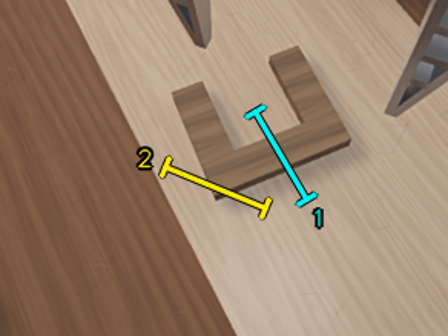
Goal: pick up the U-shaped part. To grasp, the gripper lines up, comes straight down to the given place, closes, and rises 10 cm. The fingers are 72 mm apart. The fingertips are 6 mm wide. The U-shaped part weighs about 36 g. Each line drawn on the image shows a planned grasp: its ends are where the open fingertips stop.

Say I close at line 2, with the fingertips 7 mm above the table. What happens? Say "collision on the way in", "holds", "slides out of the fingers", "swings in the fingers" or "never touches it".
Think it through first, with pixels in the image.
Open fingertips: (165, 167) and (265, 208)
Way in: clear.
The fingers overlap it by 5 mm from their tips.
They meet a corner or a slope.
That's too steep for friction to hold.
Answer: slides out of the fingers
